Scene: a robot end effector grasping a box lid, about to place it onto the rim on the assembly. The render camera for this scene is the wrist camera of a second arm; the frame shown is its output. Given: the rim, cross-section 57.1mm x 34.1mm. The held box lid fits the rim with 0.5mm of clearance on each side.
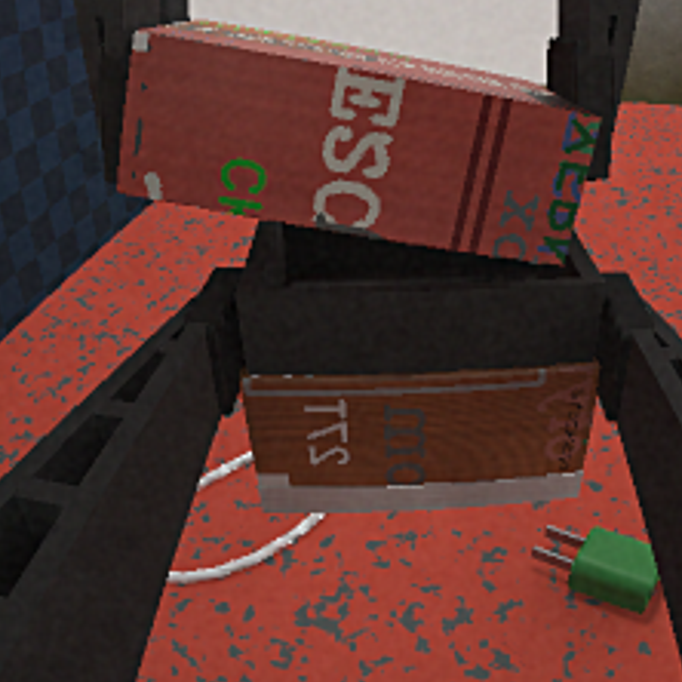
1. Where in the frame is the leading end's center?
[343, 192]

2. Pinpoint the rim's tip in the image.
[416, 239]

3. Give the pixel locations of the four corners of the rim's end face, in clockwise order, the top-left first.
[264, 202], [553, 196], [606, 282], [235, 293]

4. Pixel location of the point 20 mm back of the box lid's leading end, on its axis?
[366, 69]

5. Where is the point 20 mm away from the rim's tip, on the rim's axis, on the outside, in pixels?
[417, 128]

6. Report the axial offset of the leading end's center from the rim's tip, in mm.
10.9 mm

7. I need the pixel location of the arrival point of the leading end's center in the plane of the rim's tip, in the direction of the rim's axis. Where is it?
[346, 252]

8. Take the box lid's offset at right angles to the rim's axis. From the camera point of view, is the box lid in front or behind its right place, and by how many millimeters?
In front, 4.2 mm

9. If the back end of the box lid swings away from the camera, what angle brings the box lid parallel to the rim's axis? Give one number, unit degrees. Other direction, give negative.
-7.3

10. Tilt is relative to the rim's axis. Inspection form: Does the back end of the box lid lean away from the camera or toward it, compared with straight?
The back end leans 7.3° away from the camera.

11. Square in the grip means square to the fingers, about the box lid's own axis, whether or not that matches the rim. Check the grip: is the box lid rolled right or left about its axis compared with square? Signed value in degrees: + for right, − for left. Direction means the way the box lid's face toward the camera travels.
1.4

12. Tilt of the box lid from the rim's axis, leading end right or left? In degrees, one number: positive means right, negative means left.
-11.4

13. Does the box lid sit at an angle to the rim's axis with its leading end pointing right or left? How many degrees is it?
left, 11.4°

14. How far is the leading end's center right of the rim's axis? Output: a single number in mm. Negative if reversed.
-11.9

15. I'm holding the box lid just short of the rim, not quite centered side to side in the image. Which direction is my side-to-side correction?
Rightward.

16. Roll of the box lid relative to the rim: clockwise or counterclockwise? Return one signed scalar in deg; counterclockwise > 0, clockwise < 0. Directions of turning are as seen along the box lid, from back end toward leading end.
0.7
